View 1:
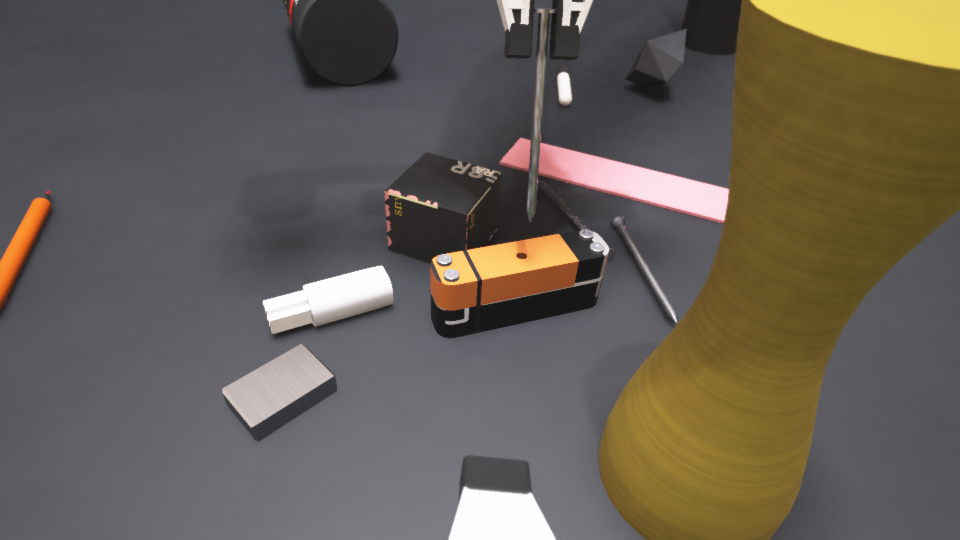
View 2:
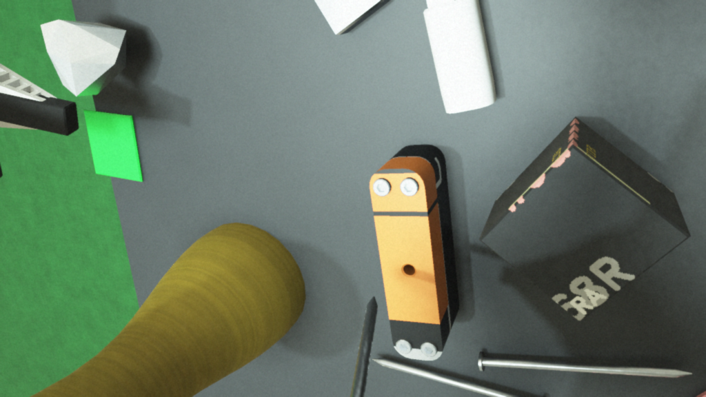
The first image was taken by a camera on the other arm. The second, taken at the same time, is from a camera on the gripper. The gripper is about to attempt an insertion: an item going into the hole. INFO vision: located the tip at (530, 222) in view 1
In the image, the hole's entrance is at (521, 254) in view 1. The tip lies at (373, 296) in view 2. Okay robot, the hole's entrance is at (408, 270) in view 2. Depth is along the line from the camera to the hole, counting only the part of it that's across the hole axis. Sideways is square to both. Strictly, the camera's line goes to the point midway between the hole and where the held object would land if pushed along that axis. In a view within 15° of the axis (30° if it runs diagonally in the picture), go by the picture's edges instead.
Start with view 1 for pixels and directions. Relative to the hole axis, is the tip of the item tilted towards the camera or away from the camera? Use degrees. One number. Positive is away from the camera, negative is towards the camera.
-14.6
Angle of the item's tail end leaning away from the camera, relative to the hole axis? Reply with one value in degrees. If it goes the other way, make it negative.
+14.6
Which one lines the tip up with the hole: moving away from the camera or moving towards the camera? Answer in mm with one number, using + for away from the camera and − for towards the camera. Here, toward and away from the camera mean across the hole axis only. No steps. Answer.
+4.9
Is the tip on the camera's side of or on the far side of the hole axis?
camera's side
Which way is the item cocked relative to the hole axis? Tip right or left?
right
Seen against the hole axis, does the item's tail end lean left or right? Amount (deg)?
left, 2.9°
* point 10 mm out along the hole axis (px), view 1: (524, 233)
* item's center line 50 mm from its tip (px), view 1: (540, 71)
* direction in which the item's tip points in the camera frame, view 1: [-0.03, 0.90, 0.43]
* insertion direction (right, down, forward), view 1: [-0.05, 0.77, 0.64]
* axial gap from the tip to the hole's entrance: 18.3 mm
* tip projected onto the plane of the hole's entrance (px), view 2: (393, 267)
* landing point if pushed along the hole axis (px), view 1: (525, 263)
